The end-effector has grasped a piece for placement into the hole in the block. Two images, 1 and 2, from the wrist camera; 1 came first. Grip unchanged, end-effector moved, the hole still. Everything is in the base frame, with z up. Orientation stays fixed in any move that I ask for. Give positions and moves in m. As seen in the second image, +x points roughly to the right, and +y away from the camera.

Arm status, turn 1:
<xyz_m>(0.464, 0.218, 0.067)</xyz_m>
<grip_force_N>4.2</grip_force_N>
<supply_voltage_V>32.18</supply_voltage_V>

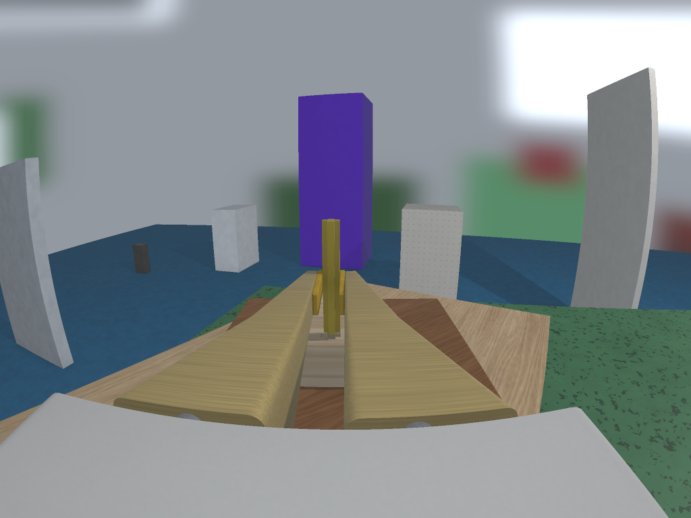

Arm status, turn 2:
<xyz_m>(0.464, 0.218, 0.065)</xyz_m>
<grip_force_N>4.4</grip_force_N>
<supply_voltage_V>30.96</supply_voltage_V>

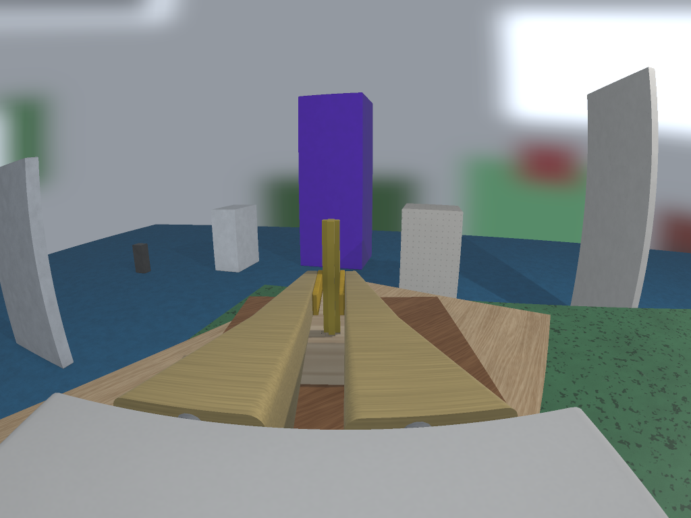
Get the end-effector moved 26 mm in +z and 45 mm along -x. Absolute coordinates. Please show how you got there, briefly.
Now at (0.464, 0.218, 0.065)
Move by (-0.045, 0.000, 0.026)
x: 0.464 - 0.045 = 0.419
y: 0.218 + 0.000 = 0.218
z: 0.065 + 0.026 = 0.091
So: (0.419, 0.218, 0.091)
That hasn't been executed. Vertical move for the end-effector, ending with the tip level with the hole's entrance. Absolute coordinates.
(0.464, 0.218, 0.064)
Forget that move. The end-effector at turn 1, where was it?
(0.464, 0.218, 0.067)
